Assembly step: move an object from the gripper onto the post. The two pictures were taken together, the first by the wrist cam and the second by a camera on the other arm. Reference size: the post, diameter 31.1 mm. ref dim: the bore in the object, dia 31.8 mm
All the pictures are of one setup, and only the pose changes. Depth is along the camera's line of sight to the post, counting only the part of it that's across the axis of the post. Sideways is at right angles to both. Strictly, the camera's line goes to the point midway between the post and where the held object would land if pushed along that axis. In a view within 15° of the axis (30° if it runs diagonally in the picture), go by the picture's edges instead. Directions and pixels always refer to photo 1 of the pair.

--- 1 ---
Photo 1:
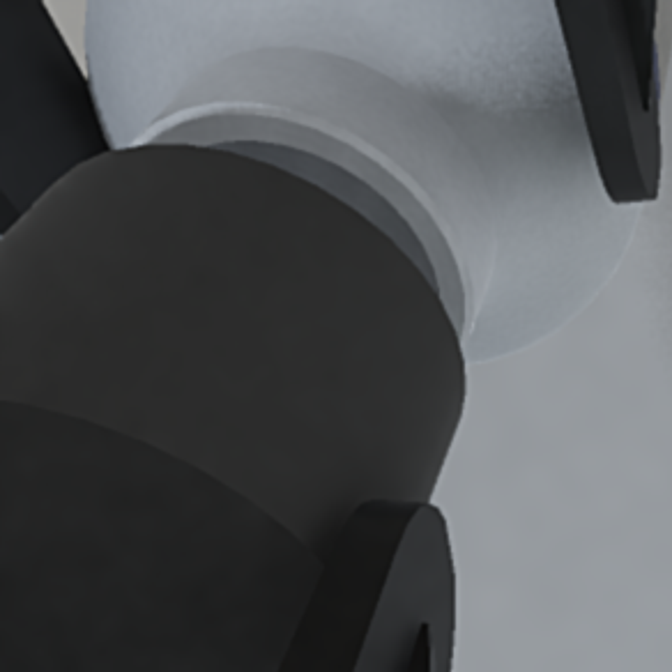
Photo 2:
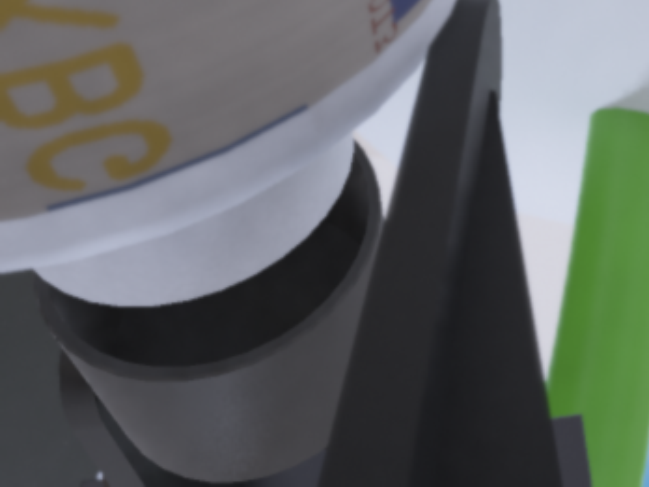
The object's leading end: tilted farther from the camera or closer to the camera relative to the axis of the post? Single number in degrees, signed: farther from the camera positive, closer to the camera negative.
-3
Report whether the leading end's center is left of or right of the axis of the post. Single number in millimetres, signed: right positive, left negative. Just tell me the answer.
-0.1

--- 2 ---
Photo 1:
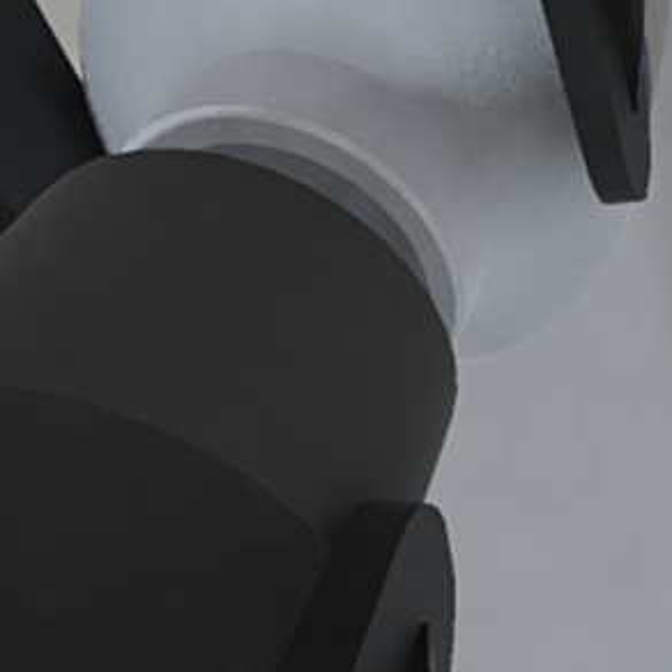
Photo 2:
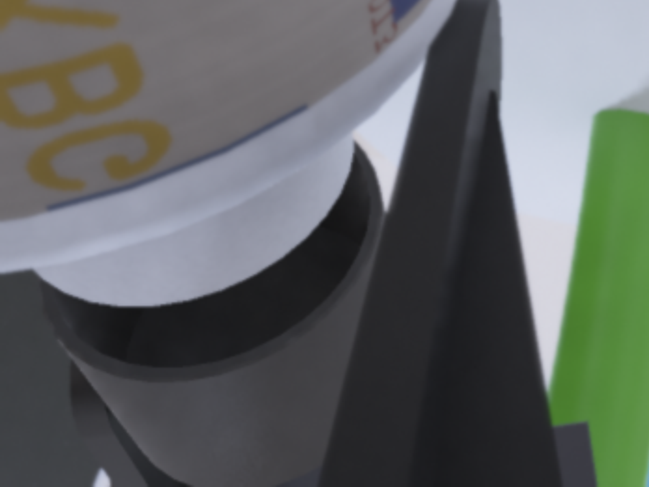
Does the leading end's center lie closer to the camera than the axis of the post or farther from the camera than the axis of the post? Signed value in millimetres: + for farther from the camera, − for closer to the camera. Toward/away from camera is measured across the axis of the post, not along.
0.0
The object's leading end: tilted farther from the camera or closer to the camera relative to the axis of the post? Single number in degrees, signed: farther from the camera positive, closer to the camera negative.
0
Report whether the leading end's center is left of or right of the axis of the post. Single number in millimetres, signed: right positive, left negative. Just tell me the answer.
0.0
